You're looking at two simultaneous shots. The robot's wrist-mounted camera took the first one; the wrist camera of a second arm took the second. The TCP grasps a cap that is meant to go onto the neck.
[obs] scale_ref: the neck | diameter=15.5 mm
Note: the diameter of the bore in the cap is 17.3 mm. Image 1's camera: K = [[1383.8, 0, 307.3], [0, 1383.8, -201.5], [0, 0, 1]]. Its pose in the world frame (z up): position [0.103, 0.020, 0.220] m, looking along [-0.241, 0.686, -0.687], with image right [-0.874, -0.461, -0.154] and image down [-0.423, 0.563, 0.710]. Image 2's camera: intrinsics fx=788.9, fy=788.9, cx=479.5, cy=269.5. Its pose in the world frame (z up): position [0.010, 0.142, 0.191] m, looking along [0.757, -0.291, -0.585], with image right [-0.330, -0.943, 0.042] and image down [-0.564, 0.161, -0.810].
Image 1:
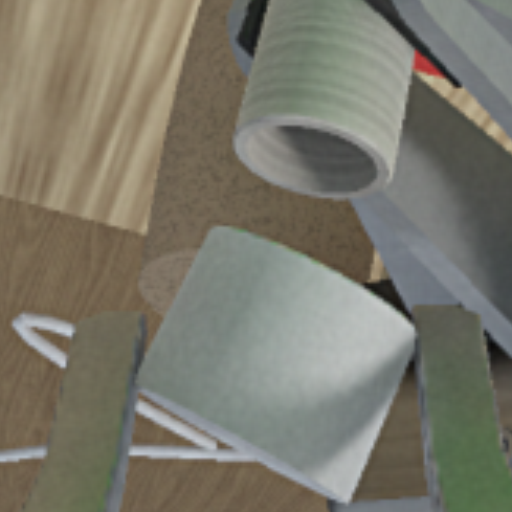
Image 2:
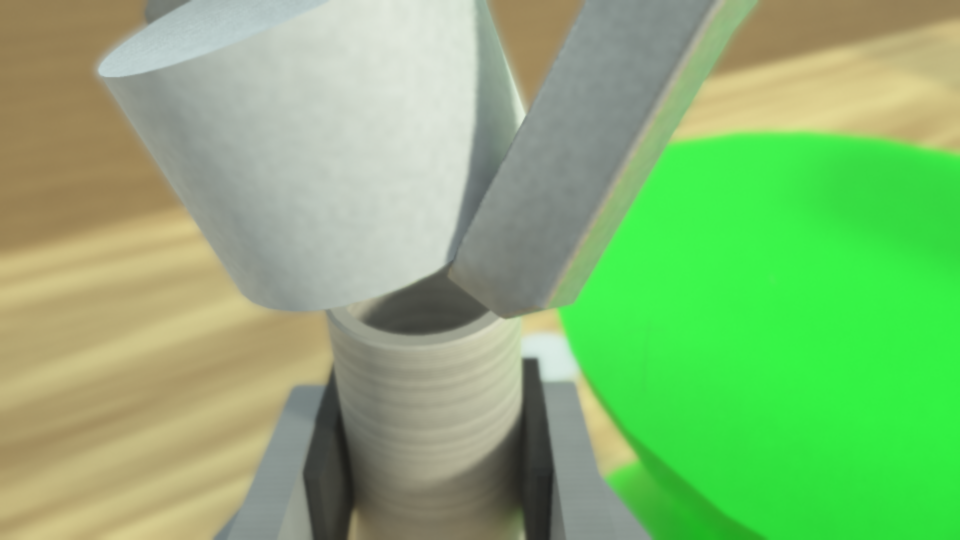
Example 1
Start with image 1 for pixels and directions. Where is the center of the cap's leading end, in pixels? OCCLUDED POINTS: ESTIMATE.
(313, 282)
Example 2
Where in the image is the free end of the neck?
(311, 160)
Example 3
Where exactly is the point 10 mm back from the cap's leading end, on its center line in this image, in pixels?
(264, 387)
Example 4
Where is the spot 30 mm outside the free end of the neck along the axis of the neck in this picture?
(236, 496)
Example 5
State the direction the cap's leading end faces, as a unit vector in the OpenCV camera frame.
[0.44, -0.78, 0.44]
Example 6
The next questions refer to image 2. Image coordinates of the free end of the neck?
(422, 282)
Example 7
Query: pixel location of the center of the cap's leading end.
(385, 208)
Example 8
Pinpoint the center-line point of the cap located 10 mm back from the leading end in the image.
(317, 69)
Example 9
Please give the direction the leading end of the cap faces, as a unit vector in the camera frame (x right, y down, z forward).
[0.34, 0.78, 0.52]
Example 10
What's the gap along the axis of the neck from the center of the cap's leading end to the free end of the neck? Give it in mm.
10 mm
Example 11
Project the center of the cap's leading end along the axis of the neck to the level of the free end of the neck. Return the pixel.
(397, 321)
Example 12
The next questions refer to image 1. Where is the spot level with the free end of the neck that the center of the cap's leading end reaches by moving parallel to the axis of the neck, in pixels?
(333, 186)
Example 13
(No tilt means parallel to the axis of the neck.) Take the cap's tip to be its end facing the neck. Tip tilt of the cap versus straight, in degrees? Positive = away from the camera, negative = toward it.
-13°
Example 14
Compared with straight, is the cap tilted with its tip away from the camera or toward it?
It's tilted with its tip toward the camera.
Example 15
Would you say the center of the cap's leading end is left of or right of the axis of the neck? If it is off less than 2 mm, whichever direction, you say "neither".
right
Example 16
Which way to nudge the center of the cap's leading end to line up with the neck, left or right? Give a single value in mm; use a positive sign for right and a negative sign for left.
-3
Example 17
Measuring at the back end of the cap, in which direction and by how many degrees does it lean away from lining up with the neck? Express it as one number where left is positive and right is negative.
+14°
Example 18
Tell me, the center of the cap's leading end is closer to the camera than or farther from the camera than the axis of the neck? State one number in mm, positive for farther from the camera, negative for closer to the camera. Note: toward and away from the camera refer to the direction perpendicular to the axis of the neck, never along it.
4
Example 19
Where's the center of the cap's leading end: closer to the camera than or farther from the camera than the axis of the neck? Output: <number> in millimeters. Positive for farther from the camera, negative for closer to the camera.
4
